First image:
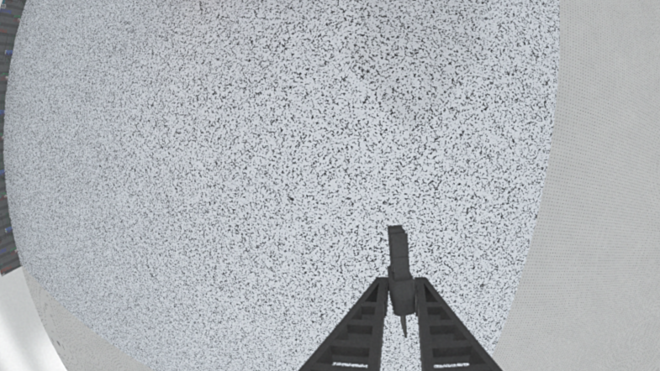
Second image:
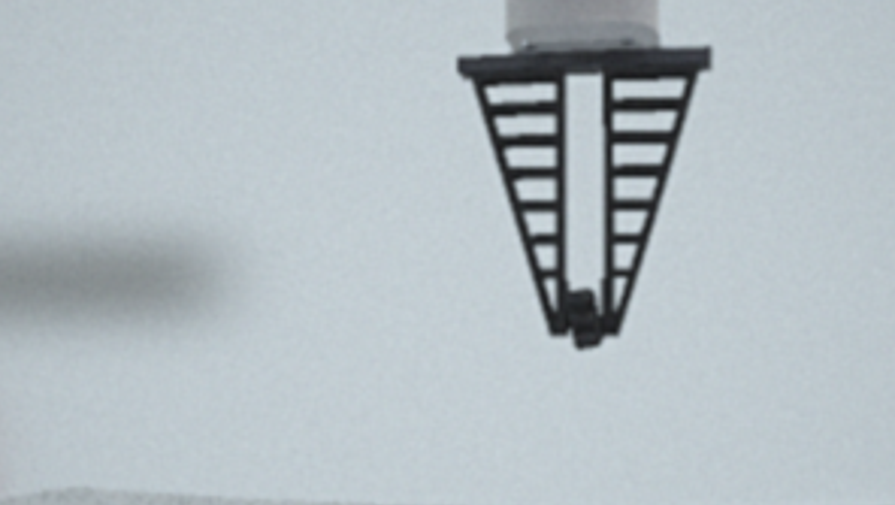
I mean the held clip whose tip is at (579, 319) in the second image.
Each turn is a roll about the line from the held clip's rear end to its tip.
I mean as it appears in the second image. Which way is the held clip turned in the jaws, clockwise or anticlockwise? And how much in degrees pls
9 deg anticlockwise

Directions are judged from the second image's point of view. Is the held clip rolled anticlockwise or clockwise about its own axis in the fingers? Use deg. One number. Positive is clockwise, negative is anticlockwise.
-9

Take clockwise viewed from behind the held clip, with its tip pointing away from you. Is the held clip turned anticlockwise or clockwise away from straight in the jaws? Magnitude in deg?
9 deg clockwise
